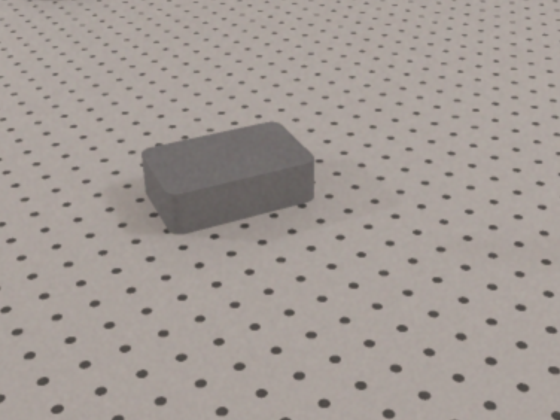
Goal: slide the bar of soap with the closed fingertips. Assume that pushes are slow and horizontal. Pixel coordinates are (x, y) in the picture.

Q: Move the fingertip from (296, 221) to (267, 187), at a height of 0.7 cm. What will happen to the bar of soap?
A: It slides, and turns counterclockwise by about 20° (seen from above).
